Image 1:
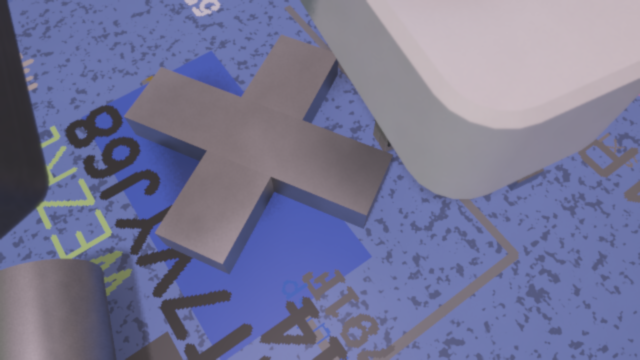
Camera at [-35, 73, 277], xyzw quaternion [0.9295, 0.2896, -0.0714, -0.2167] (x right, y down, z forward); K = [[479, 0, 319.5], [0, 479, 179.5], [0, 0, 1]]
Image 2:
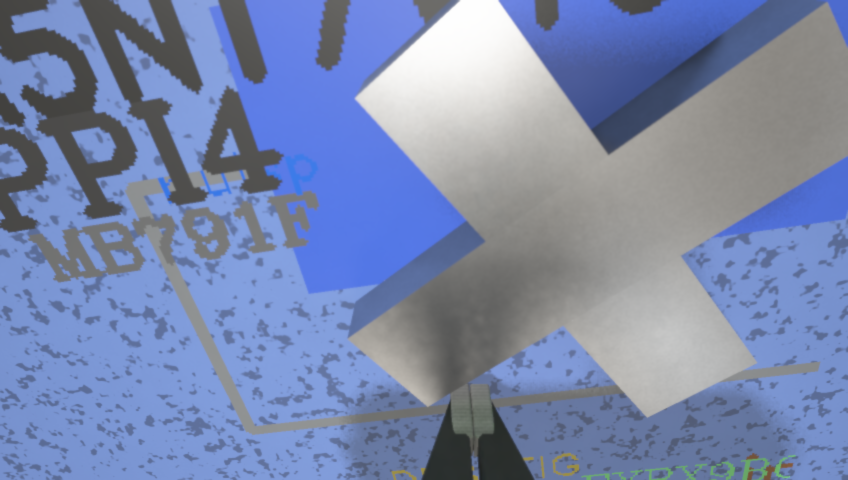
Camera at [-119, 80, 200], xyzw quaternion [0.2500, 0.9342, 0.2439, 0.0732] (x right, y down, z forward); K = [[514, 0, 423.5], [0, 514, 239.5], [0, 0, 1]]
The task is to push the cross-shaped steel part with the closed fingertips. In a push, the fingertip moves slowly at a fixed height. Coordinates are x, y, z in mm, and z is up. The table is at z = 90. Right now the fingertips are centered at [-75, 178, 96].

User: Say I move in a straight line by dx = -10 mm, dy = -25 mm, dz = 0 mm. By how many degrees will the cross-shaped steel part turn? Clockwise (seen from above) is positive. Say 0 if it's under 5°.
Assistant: 16
